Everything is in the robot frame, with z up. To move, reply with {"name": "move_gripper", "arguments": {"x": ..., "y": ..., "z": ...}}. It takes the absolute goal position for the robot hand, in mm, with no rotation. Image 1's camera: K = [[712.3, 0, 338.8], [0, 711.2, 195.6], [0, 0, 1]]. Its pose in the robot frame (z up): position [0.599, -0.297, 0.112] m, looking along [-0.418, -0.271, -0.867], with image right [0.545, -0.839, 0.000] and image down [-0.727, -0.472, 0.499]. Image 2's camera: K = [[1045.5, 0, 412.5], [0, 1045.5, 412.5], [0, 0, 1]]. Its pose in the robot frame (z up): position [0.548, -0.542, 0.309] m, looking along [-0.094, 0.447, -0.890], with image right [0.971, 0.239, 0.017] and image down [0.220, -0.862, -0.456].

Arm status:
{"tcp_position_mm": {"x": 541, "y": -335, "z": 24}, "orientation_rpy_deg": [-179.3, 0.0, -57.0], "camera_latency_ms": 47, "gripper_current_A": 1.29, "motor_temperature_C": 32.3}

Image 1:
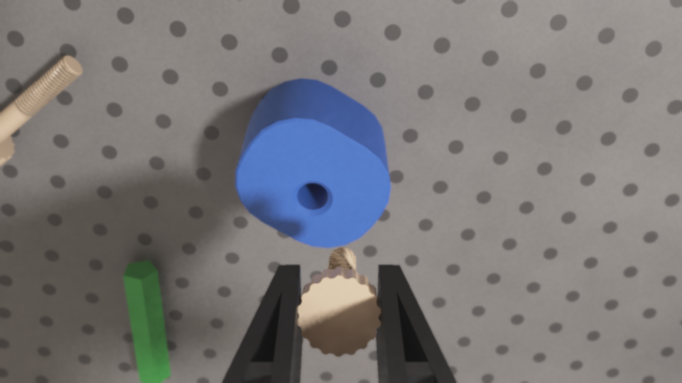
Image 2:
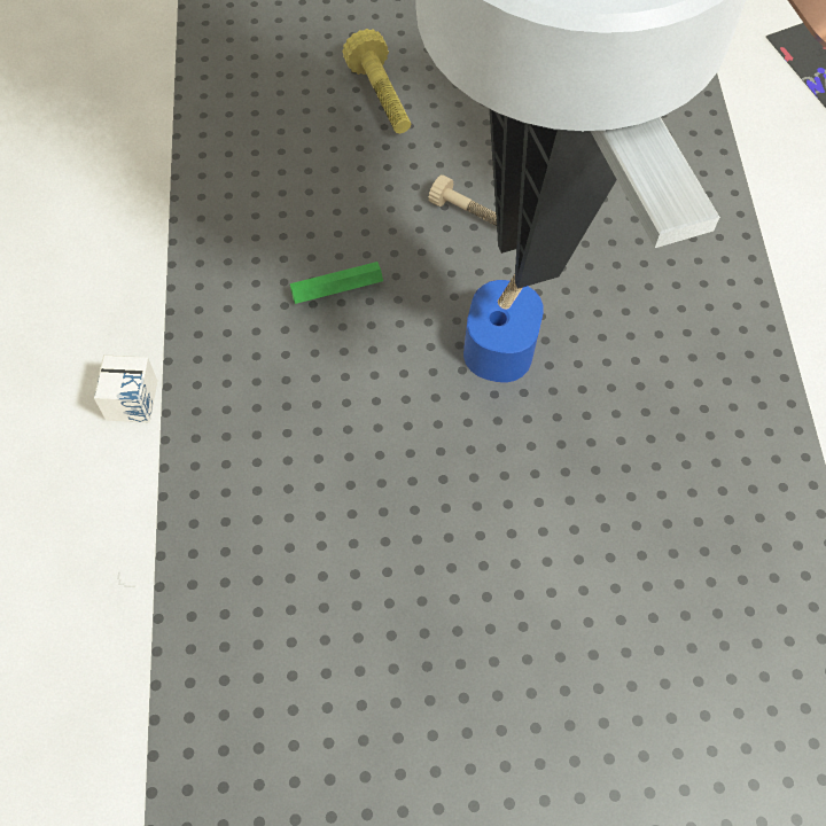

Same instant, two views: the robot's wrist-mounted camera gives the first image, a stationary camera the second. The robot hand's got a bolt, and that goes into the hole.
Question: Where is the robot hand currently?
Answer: {"x": 541, "y": -335, "z": 24}
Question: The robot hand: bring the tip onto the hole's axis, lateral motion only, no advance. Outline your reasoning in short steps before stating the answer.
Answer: Now at {"x": 541, "y": -335, "z": 24}
Move by {"x": -1, "y": 6, "z": 0}
x: 541 - 1 = 540
y: -335 + 6 = -329
z: 24 + 0 = 24
Final answer: {"name": "move_gripper", "arguments": {"x": 540, "y": -329, "z": 24}}
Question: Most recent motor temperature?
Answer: 32.3 C
